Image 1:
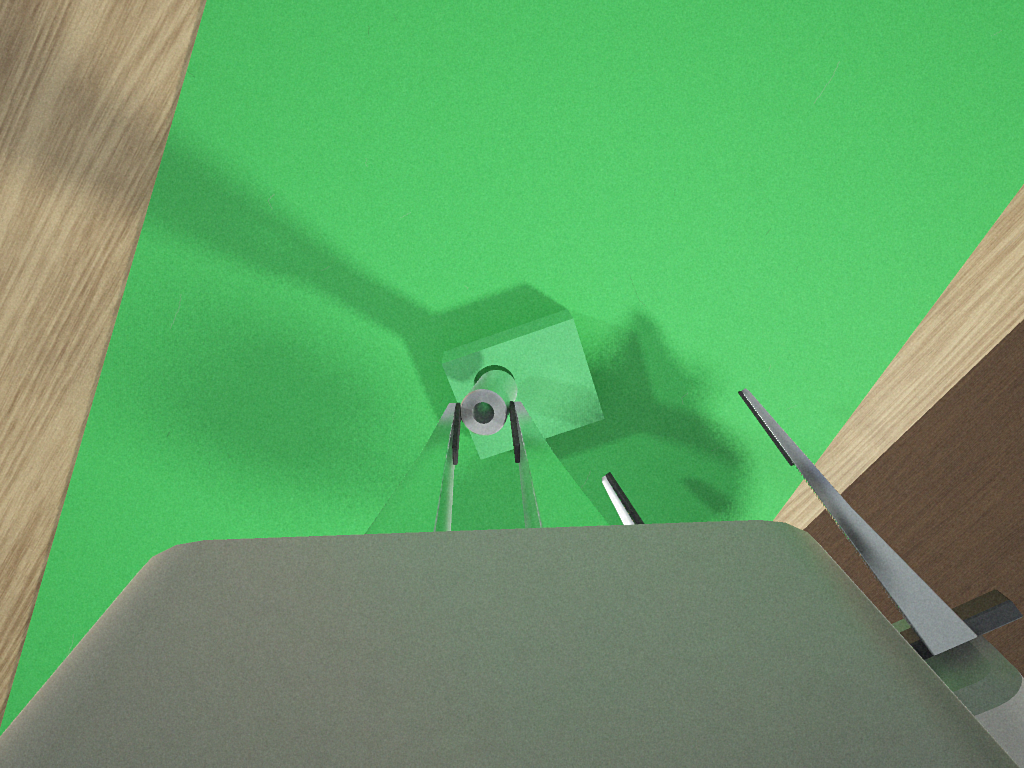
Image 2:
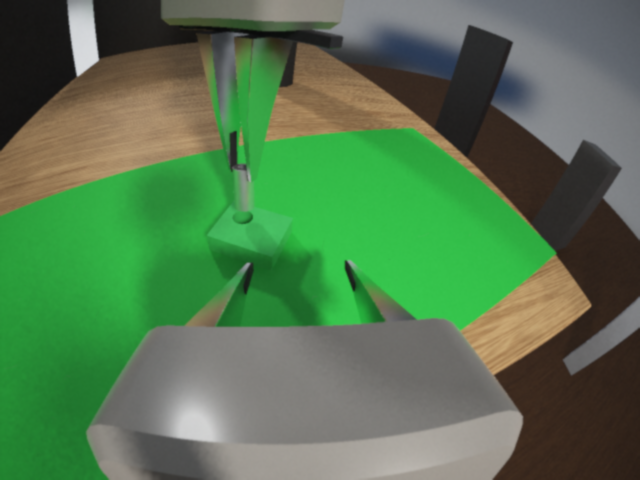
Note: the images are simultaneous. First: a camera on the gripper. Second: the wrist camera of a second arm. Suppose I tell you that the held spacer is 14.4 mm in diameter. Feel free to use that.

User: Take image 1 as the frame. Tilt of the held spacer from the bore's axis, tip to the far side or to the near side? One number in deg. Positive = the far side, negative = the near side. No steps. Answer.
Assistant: 9

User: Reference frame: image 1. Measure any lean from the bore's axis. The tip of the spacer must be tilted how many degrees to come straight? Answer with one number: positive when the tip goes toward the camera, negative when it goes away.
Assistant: +9°

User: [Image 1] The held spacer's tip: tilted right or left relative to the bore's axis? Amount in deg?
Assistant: 9 degrees right

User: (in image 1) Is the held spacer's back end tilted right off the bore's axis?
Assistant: No

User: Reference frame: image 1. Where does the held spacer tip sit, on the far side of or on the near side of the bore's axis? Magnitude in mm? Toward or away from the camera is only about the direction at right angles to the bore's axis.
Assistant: 1 mm to the near side
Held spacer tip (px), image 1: (496, 390)
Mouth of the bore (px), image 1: (494, 384)
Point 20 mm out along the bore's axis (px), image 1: (495, 406)
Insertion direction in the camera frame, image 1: [-0.05, -0.35, 0.94]
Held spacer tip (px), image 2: (244, 206)
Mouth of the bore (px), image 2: (242, 217)
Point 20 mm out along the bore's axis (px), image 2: (241, 195)
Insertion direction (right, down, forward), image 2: [-0.12, 0.66, 0.74]
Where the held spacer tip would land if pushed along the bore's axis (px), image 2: (244, 216)
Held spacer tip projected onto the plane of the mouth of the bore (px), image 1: (496, 381)
